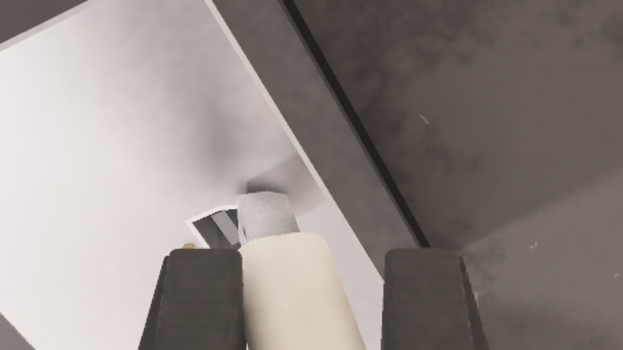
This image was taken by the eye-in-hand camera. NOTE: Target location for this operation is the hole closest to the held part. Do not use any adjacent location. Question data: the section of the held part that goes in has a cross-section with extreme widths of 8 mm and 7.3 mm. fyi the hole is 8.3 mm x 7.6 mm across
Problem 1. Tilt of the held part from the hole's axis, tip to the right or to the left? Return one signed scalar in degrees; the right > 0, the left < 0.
-9

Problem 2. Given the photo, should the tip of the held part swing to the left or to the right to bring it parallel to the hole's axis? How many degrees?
right, 9°

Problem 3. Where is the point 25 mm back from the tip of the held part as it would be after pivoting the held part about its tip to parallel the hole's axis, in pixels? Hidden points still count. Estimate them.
[271, 334]

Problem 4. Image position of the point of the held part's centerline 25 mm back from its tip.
[301, 336]

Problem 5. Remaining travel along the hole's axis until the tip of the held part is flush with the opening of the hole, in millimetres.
0.8 mm

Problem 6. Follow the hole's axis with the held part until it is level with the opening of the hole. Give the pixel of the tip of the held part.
[262, 208]

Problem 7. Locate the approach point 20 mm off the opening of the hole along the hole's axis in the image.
[231, 327]

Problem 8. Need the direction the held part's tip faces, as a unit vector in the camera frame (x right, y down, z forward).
[-0.23, -0.60, 0.76]

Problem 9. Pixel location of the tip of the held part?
[262, 211]

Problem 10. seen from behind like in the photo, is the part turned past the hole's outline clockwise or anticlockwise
clockwise

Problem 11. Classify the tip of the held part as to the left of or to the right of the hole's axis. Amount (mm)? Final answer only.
right, 5.1 mm

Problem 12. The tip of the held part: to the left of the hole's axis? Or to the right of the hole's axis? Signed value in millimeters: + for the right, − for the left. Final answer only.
+5.1

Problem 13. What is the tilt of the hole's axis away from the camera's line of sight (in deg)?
39°

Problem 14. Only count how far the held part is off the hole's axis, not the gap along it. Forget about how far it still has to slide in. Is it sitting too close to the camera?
Yes

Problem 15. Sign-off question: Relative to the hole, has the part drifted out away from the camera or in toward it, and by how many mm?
In toward the camera, 3.9 mm

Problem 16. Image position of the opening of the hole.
[228, 231]

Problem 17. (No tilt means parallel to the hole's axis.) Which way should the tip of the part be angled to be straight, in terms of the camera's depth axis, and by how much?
Away from the camera, 2°

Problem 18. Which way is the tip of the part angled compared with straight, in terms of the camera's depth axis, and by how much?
Toward the camera, 2°
